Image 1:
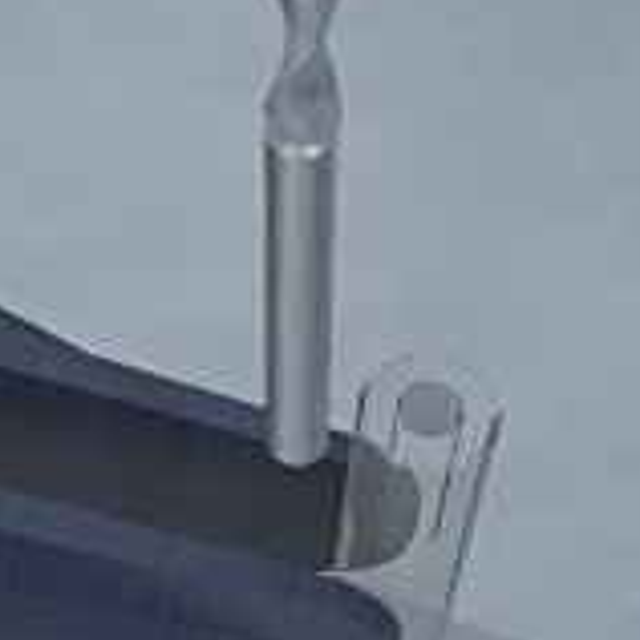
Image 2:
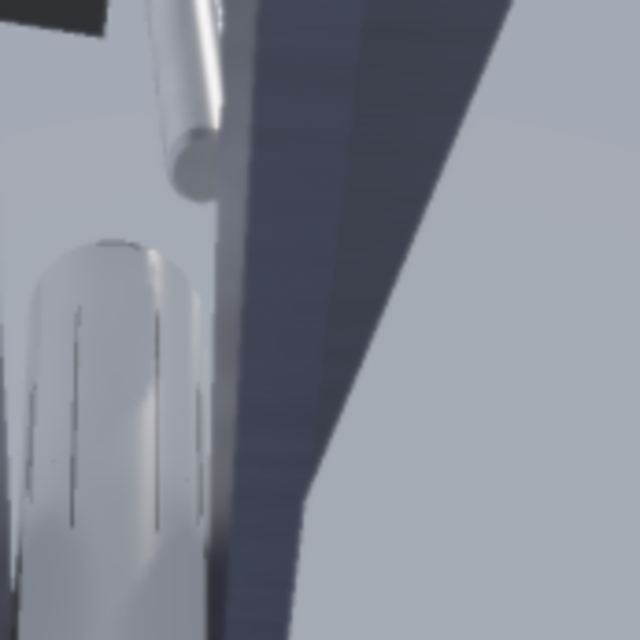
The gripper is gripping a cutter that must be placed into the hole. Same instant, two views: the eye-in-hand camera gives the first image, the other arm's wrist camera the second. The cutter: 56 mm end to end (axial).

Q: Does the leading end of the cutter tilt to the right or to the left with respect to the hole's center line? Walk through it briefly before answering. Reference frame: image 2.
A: Leading end at [204, 170]
10 mm back along its center line: [185, 35]
If it were straight, that would be at [202, 48]
The difference has a component of 16.6 px to the left
At about 21.18 px/mm, that's 16.6 / 21.18 = 0.8 mm
Its tail end leans asin(0.8 / 10) = 5° that way, so its leading end points to the right
Final answer: right
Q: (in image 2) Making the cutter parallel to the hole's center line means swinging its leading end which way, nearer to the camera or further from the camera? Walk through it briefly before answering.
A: Leading end at [204, 170]
10 mm back along its center line: [185, 35]
If it were straight, that would be at [202, 48]
The difference has a component of 12.6 px nearer to the camera
At about 23.06 px/mm, that's 12.6 / 23.06 = 0.5 mm
Its tail end leans asin(0.5 / 10) = 3° that way, so its leading end points further from the camera
Final answer: nearer
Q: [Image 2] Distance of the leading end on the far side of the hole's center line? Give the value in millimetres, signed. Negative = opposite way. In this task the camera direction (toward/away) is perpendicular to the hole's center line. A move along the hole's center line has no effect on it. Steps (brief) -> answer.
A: Image 2: leading end at [204, 170], hole at [117, 323]
Image 1: leading end at [297, 443], hole at [430, 409]
Let g be the gap along the axis, d the offset away from image 2's camera, and s the offset to the right in image 2
s ≈ 4.1 mm
In image 2 it looks 6.3 mm out along the axis: 0.55 g - 0.84 d + 0.03 s = 6.3
In image 1 it looks -7.0 mm across the axis (right is positive): 1.0 d + 0.03 s = -7.0
Solving: g = 0.4 mm, d = -7.1 mm
Final answer: -7.1
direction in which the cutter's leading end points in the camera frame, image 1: [-0.11, 0.57, 0.81]
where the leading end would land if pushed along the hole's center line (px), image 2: [204, 174]
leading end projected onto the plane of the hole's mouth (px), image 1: [296, 446]
